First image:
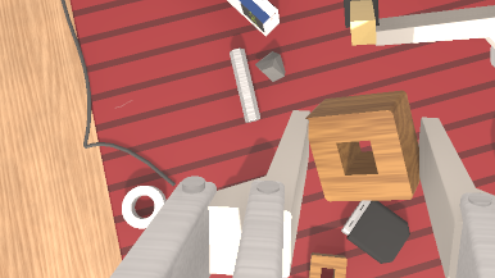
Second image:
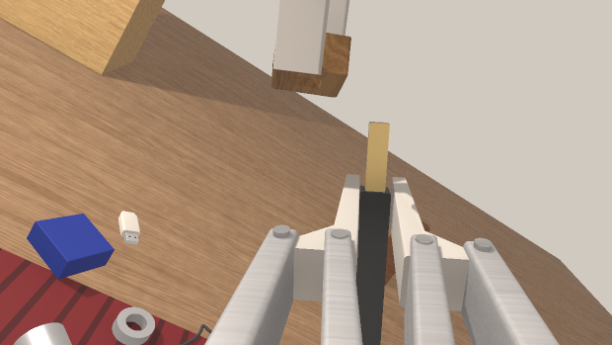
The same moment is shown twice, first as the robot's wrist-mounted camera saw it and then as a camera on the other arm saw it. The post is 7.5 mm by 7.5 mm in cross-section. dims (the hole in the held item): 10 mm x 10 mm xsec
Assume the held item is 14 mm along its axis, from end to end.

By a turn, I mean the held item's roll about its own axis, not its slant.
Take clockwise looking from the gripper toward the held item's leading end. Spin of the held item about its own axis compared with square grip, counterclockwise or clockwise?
Counterclockwise
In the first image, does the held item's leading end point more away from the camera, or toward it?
Away
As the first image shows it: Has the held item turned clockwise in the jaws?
No
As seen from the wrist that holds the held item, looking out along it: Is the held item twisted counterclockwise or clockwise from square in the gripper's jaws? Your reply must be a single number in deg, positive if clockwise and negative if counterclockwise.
-18
